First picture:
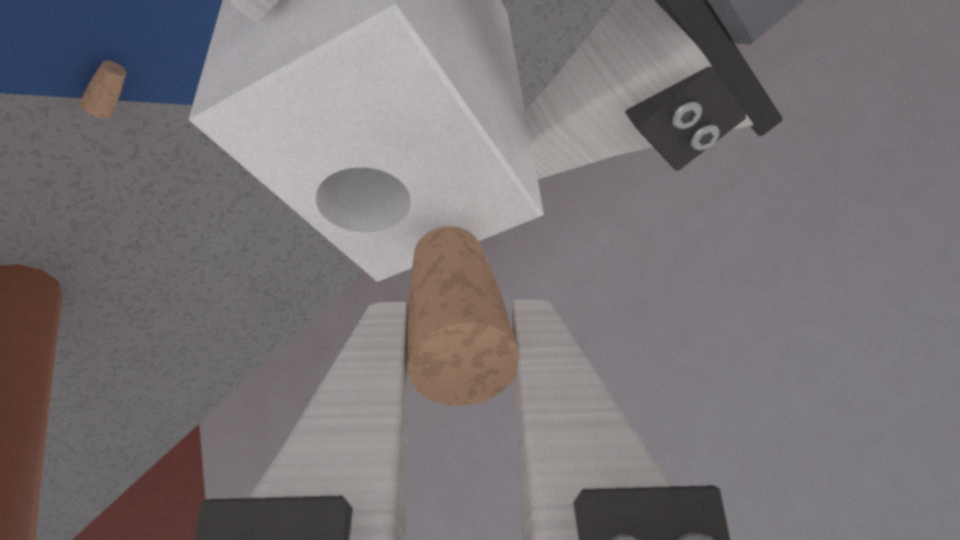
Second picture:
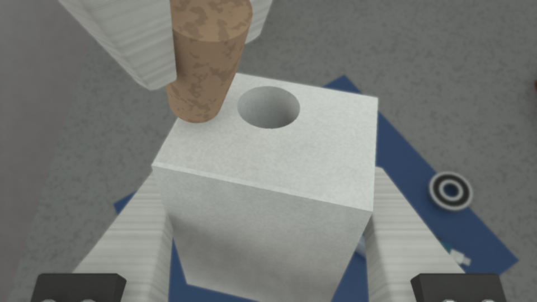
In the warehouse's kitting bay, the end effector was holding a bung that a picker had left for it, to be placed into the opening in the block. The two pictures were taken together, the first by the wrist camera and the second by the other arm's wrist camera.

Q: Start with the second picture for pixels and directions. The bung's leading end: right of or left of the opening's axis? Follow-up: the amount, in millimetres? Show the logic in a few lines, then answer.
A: Tip at (195, 101), opening at (268, 106)
Gap along the axis ≈ 3.7 mm
Pushed straight in, it lands at (197, 112)
Its miss has a component of 71.8 px left
Scale that way ≈ 3.89 px/mm
Offset = 71.8 / 3.89 = 18.5 mm
Final answer: 18.5 mm left
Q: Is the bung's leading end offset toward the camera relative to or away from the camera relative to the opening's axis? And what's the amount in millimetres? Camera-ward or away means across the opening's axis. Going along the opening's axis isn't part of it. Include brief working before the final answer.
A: The second picture: tip at (195, 101), opening at (268, 106)
The first picture: tip at (447, 255), opening at (363, 201)
Let g be the gap along the axis, d the offset away from the second picture's camera, and s the offset to the right in the second picture
s ≈ -18.4 mm
In the second picture it looks 0.2 mm out along the axis: 0.74 g + 0.66 d + 0.08 s = 0.2
In the first picture it looks 15.9 mm across the axis (right is positive): -0.58 d - 0.82 s = 15.9
Solving: g = 3.5 mm, d = -1.4 mm
Final answer: 1.4 mm toward
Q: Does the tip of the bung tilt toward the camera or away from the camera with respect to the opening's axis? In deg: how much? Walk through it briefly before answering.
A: If it were straight, the bung would be seen about 49° from end-on
It's seen about 35° from end-on
Its tail end leans 49 - 35 = 14° toward the camera, so its tip points away from the camera
Final answer: 14 deg away
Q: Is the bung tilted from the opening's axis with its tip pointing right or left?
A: Left
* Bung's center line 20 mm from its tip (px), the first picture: (458, 323)
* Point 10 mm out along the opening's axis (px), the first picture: (361, 245)
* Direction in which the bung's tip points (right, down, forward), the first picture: [-0.12, -0.58, 0.81]
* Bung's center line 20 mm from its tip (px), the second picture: (201, 44)
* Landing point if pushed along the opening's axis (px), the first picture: (446, 240)
